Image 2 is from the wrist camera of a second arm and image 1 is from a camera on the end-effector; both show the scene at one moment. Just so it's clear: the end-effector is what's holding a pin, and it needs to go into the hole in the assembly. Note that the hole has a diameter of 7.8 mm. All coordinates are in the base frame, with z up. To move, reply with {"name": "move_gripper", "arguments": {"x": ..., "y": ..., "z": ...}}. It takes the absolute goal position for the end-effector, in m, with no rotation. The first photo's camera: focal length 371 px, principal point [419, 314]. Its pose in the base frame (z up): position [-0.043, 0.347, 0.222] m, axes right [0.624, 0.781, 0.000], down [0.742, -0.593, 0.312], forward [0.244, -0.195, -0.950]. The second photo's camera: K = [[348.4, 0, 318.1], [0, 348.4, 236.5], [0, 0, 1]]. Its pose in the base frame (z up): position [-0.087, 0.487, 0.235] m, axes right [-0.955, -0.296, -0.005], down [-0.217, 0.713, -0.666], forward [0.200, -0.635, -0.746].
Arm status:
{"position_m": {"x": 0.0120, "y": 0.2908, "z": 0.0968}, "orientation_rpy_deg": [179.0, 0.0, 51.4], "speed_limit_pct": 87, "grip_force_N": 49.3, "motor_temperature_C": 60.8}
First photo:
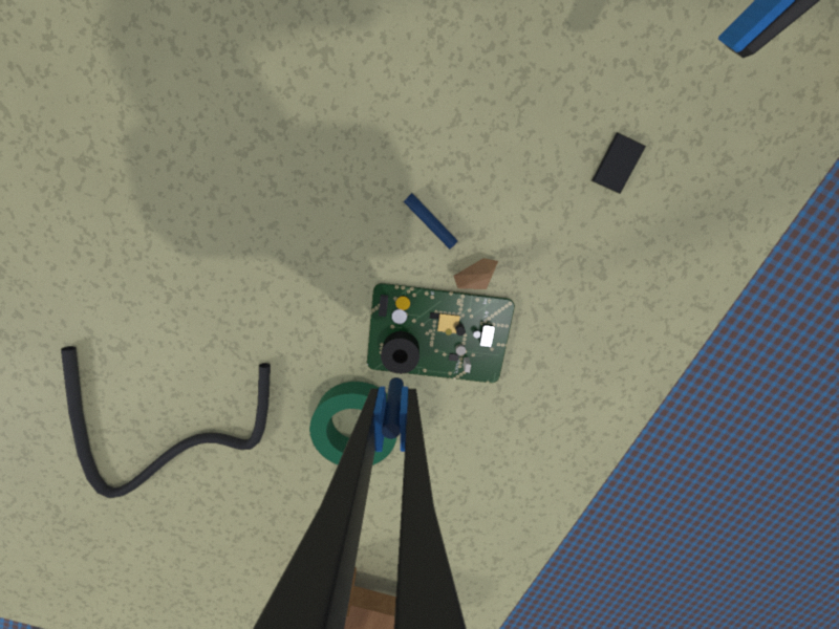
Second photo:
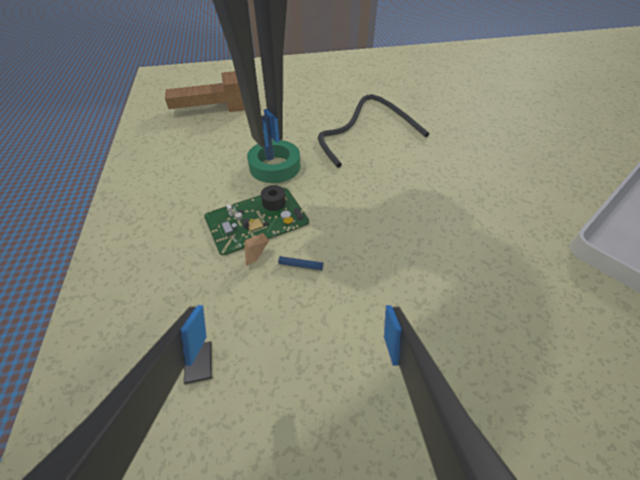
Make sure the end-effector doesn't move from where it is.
{"name": "move_gripper", "arguments": {"x": 0.0120, "y": 0.2908, "z": 0.0968}}

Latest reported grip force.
49.3 N
